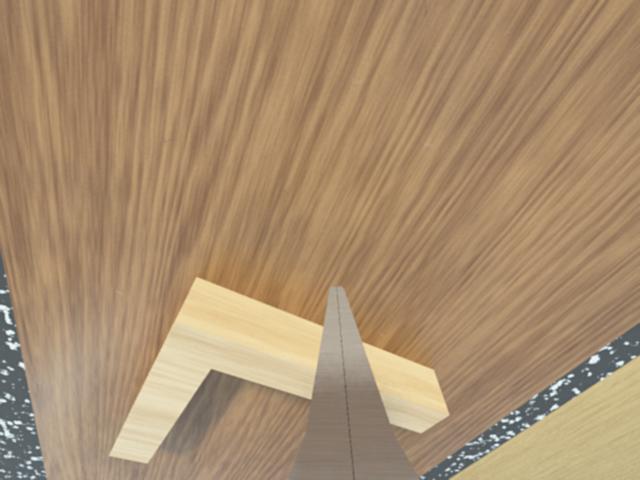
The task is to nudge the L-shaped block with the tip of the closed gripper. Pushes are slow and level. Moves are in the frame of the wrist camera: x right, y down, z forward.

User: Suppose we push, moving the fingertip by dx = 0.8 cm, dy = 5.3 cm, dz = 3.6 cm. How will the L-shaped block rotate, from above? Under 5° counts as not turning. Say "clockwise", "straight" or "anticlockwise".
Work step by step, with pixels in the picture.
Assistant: The push goes from [336, 291] to [347, 384].
In the picture, it goes mostly down.
The center of mass is at [248, 377].
The push's line passes right of the center of mass.
Pushing down, right of the center of mass, turns it clockwise.
Answer: clockwise
